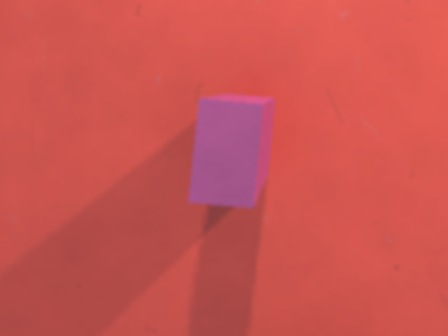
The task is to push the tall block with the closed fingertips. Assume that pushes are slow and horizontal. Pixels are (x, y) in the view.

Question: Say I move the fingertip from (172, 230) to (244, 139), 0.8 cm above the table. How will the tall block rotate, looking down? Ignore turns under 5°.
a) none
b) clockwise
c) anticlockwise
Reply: a

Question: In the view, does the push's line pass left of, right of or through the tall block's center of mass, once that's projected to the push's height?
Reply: Through it

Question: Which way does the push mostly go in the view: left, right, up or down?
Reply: up
